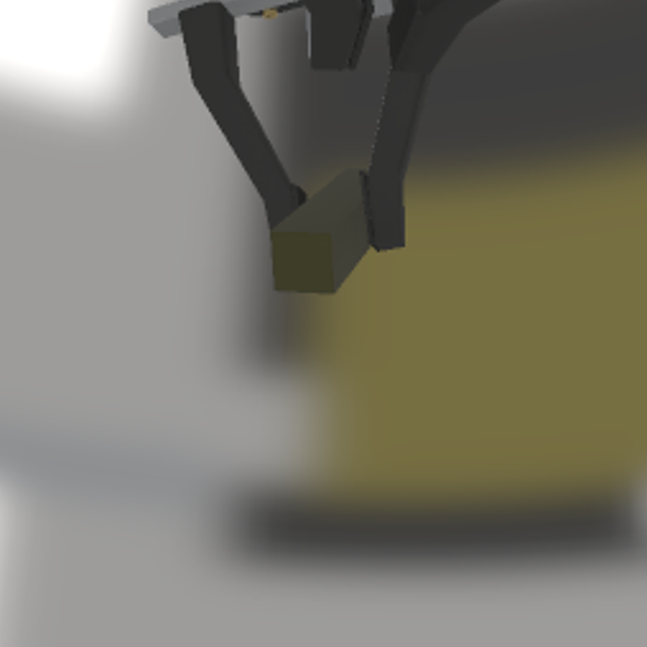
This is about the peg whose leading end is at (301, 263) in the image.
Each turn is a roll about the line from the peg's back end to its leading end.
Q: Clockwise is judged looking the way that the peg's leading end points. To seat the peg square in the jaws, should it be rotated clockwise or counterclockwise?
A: clockwise
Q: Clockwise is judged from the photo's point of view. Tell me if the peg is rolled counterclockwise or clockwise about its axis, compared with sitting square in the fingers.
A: clockwise
